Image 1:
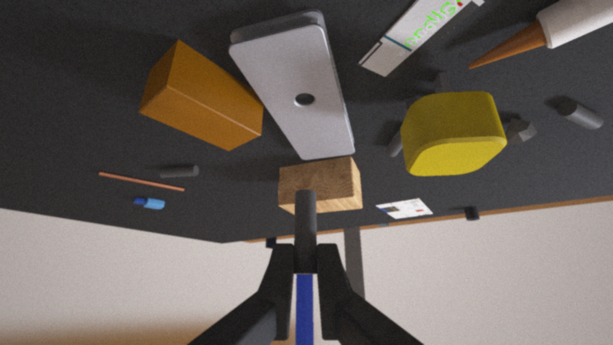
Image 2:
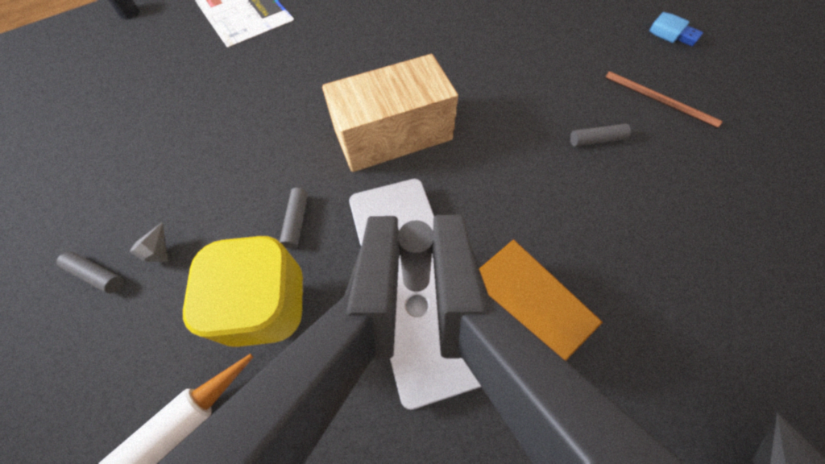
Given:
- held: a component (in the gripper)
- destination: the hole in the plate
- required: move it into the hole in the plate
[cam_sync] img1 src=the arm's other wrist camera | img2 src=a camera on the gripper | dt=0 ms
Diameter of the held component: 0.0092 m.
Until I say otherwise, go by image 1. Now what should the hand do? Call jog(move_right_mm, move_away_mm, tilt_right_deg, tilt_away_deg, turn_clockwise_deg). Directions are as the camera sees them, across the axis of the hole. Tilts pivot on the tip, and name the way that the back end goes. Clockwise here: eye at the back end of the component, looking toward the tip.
jog(-0.3, 5.6, 0, 0, 0)
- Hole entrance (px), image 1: (304, 100)
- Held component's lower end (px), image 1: (305, 192)
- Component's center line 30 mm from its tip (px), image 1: (305, 265)
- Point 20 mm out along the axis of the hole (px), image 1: (304, 133)
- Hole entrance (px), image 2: (417, 304)
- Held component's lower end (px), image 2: (416, 278)
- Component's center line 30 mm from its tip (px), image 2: (415, 240)
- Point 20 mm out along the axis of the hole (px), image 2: (417, 292)
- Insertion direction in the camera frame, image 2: [0.01, 0.44, 0.90]
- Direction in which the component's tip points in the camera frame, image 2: [0.01, 0.44, 0.90]
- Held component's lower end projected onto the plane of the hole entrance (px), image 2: (416, 316)
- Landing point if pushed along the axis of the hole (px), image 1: (305, 93)
